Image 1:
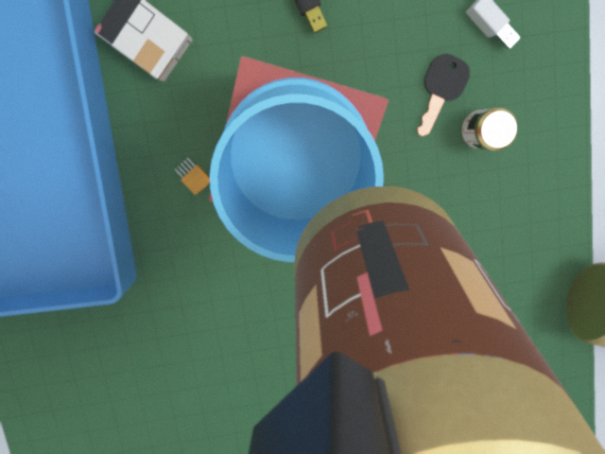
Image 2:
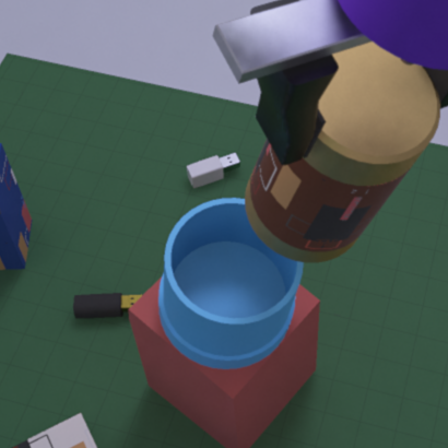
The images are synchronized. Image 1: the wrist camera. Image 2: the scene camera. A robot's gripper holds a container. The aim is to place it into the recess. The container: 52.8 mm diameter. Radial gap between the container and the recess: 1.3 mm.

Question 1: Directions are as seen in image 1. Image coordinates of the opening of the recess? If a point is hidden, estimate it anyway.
(296, 183)

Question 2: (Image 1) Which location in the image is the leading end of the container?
(376, 259)

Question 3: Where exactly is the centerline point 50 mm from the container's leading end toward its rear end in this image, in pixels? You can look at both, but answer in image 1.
(410, 371)

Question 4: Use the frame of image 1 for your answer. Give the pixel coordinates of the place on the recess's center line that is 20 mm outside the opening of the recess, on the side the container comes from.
(297, 200)

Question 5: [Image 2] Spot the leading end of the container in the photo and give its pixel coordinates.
(304, 207)

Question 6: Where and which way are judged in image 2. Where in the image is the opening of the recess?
(234, 258)

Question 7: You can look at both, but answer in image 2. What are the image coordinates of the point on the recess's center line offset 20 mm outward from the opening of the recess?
(238, 238)

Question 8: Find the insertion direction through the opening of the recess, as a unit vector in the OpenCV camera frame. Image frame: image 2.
[-0.13, 0.49, 0.86]

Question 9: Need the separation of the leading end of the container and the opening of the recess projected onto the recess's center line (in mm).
22.2 mm

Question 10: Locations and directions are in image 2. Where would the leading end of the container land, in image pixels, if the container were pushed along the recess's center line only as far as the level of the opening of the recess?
(297, 230)

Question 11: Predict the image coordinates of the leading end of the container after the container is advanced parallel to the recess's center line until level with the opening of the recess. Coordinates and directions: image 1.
(366, 234)

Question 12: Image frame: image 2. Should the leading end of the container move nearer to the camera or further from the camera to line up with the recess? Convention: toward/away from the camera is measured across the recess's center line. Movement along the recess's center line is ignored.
Nearer

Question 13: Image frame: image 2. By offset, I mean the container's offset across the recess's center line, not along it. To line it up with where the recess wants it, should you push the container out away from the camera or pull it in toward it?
Pull in

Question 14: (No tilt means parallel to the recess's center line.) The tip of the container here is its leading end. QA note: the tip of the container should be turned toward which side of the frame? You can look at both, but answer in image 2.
Right

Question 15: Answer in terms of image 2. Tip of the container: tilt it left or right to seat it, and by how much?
Right by 6°

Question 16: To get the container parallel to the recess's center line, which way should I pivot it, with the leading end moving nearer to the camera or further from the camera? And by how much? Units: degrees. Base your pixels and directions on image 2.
Nearer, 1 degree

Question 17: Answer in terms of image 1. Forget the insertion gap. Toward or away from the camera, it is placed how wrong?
Too far away from the camera

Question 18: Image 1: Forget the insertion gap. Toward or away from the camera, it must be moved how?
Toward the camera
